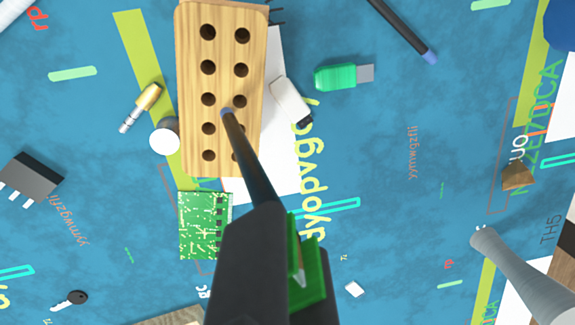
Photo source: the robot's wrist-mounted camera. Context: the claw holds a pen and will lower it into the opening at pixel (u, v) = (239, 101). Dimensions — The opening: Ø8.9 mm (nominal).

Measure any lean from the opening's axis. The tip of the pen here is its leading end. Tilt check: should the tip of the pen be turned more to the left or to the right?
right
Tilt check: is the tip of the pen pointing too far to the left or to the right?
left
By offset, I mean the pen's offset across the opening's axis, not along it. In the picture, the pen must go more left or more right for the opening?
More right
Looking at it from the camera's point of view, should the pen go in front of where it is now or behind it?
front
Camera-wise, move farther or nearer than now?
Nearer
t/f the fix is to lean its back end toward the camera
false
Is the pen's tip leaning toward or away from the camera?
It's leaning away from the camera.
